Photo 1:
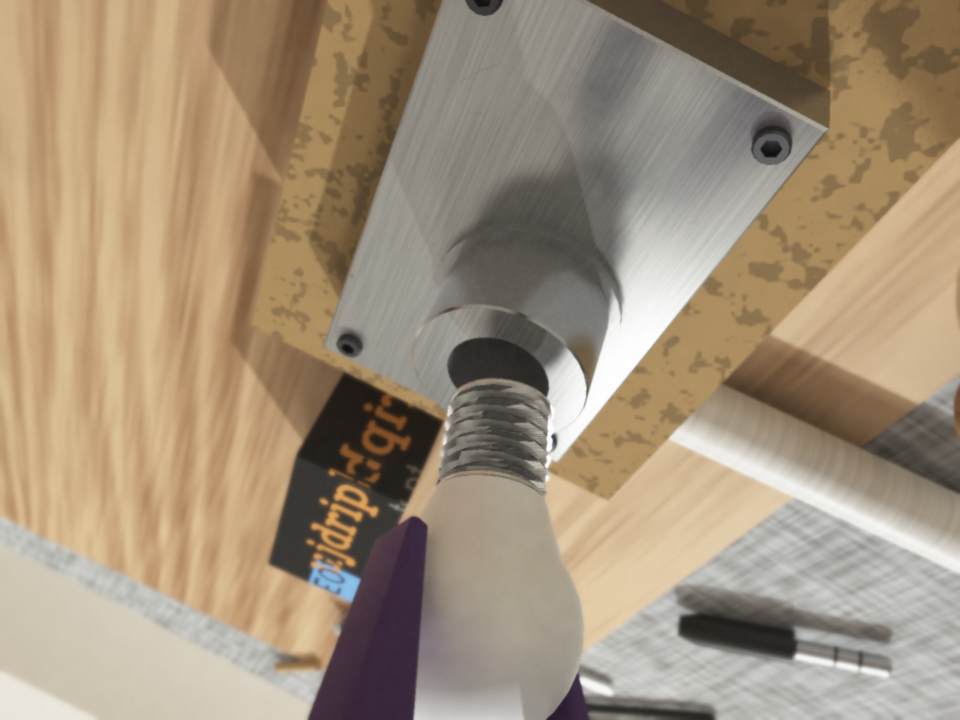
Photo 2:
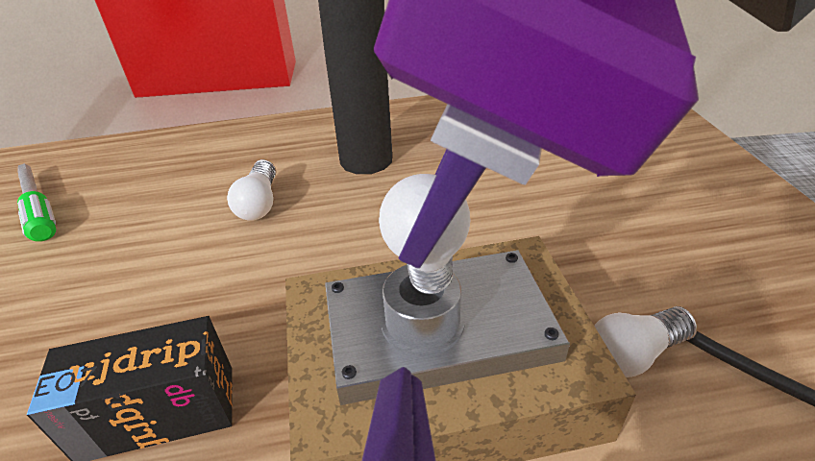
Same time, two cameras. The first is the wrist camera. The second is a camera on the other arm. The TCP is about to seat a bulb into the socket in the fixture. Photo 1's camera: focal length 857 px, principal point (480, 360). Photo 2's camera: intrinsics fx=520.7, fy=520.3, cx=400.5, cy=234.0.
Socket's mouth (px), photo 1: (497, 377)
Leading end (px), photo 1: (501, 405)
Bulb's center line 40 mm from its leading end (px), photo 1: (470, 658)
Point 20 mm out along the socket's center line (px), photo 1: (461, 467)
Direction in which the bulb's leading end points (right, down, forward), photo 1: [0.12, -0.81, 0.57]
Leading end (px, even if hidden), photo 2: (431, 275)
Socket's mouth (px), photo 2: (421, 288)
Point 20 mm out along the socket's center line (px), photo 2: (420, 251)
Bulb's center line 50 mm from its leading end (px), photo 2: (421, 191)
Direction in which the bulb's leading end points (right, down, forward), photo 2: [0.11, 0.58, 0.81]
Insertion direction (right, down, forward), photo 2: [0.05, 0.76, 0.65]
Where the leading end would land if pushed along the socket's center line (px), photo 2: (431, 290)
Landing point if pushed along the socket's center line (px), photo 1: (515, 370)
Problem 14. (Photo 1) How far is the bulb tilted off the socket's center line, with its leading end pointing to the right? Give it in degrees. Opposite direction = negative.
-12
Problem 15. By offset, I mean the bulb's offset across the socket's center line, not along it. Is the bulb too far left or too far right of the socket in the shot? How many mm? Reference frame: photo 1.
Right, 2.3 mm
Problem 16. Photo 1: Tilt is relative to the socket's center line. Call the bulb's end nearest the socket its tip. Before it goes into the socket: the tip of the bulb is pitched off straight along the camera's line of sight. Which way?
Toward the lens
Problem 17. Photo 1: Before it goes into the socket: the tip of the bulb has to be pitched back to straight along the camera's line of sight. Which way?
Away from the lens
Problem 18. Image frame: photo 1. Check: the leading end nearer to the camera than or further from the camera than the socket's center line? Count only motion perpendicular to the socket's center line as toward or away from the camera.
Nearer
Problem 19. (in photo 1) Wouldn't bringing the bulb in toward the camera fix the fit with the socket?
No
